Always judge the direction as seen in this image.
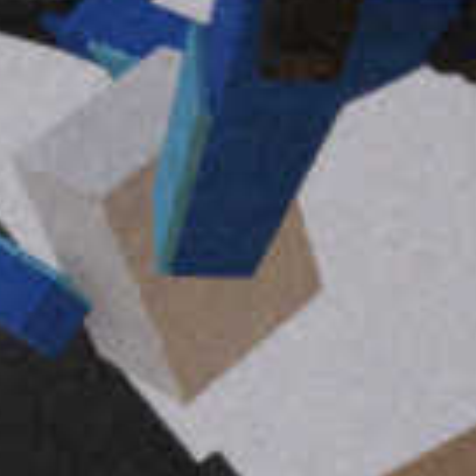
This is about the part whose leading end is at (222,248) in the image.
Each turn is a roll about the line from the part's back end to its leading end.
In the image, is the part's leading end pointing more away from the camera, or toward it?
Toward
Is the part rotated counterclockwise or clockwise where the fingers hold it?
Clockwise
